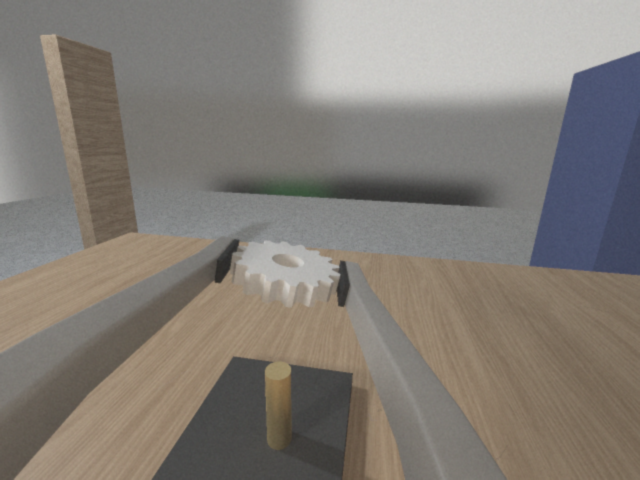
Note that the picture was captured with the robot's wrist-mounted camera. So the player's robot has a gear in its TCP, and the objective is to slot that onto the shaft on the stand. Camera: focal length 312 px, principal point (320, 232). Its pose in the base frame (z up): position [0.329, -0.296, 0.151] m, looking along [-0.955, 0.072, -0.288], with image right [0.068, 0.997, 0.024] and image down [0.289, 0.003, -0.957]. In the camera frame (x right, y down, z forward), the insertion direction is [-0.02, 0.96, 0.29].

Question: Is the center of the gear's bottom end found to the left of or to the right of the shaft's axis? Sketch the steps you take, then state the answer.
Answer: Leading end at (284, 278), shaft at (278, 370)
Gap along the axis ≈ 44.9 mm
Pushed straight on, it lands at (285, 368)
Its miss has a component of 7.4 px to the right
Scale that way ≈ 2.23 px/mm
Offset = 7.4 / 2.23 = 3.3 mm
Answer: Right
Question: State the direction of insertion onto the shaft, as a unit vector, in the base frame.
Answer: [0.00, 0.00, -1.00]
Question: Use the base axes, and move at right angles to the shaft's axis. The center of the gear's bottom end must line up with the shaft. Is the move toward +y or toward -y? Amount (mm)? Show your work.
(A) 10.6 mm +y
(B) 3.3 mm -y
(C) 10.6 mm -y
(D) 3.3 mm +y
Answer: Move to the right ≈ -3.3 mm, along [-0.06, 1.00, 0.00]
Move away from the viewer ≈ -0.7 mm, along [-1.00, -0.06, 0.00]
y: -3.3 × 1.0 + -0.7 × -0.06 = -3.3 mm
Answer: B
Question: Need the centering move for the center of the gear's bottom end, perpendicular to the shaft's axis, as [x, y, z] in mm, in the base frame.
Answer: [0.9, -3.2, 0.0]
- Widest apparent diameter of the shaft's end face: 26 px
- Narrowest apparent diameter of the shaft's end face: 18 px
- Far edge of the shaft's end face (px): (278, 361)
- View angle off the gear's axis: 64°
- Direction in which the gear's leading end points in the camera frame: [-0.21, 0.94, 0.28]
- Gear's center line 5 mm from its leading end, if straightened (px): (284, 267)
